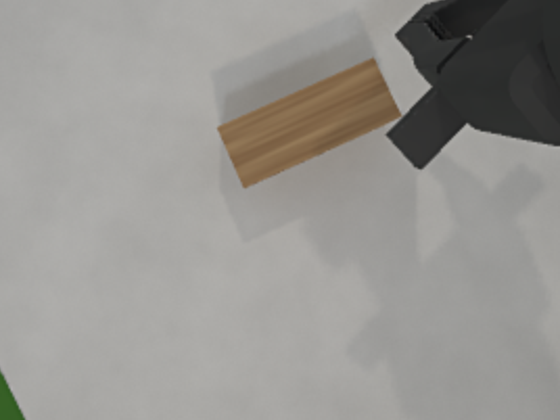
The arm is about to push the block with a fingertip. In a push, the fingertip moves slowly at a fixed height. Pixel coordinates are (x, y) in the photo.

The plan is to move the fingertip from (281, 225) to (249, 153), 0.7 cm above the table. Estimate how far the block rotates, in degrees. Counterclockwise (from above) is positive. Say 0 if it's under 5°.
-29
